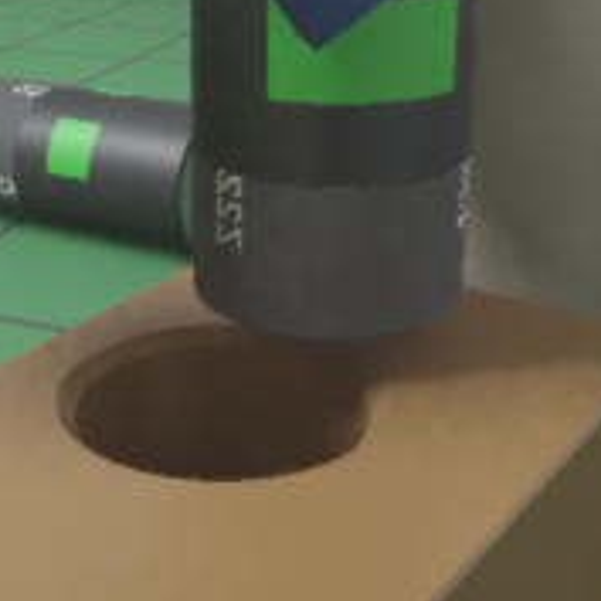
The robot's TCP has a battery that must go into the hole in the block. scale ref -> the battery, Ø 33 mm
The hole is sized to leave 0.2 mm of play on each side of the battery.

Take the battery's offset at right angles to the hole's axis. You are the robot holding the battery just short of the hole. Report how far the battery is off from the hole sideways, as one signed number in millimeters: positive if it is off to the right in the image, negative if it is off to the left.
+12.2 mm

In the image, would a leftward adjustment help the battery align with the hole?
Yes

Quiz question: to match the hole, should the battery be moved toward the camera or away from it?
Toward it
